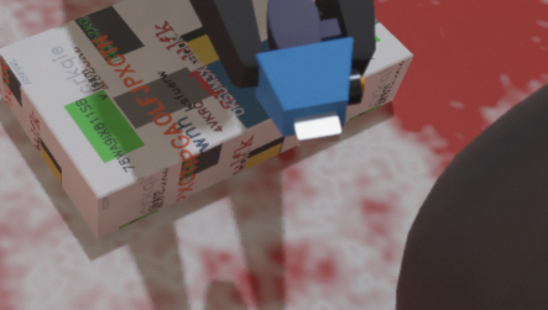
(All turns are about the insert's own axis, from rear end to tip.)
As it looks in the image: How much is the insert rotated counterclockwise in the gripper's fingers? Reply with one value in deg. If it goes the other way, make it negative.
11

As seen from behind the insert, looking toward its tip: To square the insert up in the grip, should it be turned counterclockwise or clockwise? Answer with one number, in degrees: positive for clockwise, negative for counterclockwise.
-11

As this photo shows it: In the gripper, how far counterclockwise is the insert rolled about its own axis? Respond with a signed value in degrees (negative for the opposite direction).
11

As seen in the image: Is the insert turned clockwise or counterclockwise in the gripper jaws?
counterclockwise
